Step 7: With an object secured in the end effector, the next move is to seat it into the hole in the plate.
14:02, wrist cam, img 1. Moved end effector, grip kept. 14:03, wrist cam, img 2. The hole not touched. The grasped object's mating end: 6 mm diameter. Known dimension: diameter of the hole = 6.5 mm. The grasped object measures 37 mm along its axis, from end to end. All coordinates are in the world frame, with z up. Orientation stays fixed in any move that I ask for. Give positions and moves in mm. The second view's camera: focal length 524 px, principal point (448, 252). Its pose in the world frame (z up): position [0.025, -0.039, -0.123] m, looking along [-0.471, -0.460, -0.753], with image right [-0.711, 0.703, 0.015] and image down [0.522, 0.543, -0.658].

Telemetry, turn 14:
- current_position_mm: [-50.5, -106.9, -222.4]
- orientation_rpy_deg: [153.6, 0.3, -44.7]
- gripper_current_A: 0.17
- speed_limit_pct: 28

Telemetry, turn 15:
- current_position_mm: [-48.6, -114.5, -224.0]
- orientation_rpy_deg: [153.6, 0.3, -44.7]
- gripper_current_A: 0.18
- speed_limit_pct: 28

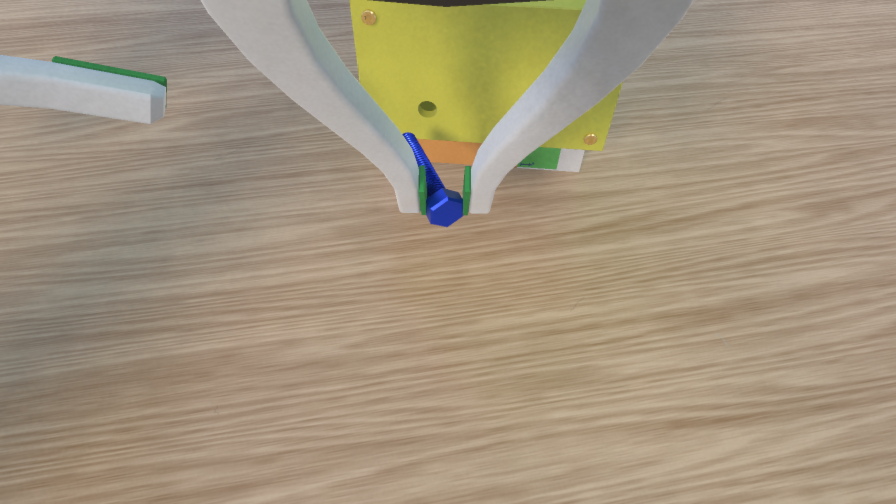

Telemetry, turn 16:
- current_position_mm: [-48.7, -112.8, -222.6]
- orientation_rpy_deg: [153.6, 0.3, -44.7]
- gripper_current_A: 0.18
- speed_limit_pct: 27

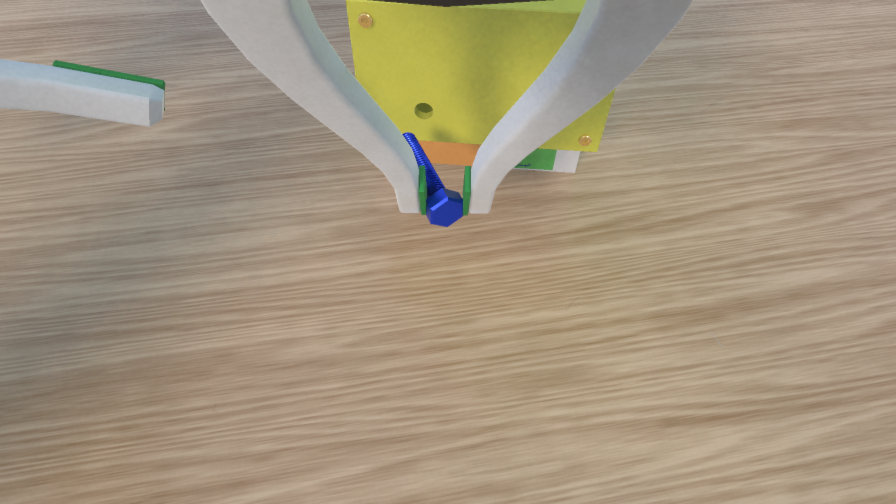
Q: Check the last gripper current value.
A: 0.18 A
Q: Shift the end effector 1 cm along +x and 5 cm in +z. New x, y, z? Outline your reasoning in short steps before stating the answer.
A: Now at [-48.7, -112.8, -222.6]
Move by [10.0, 0.0, 50.0]
x: -48.7 + 10.0 = -38.7
y: -112.8 + 0.0 = -112.8
z: -222.6 + 50.0 = -172.6
So: [-38.7, -112.8, -172.6]
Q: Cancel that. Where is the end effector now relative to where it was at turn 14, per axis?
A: [1.8, -5.9, -0.2]
